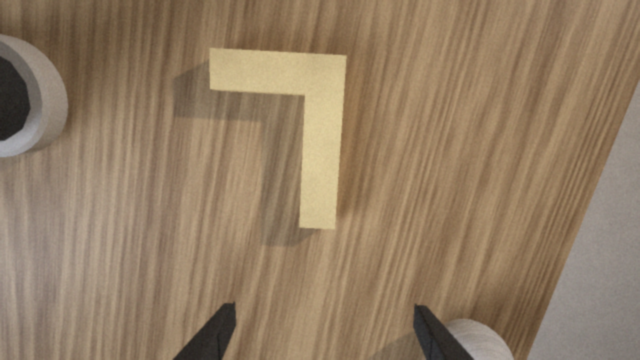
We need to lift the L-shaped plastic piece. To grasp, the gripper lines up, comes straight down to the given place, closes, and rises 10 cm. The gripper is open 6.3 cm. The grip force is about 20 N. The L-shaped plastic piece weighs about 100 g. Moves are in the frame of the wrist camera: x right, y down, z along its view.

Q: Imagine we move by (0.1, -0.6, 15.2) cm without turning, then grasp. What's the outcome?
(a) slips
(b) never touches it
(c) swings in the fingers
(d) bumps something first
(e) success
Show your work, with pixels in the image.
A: Open fingertips: (284, 230) and (361, 231)
Their height above the table: 0.5 cm
Way in: clear.
Between the pads: nothing. They close 0.3 cm to the side of it.
Answer: b

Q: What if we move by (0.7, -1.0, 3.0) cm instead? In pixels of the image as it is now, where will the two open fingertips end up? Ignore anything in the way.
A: (267, 263) and (409, 264)

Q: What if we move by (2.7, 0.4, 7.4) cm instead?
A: (315, 268) and (423, 269)

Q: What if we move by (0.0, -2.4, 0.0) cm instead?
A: (235, 247) and (413, 248)
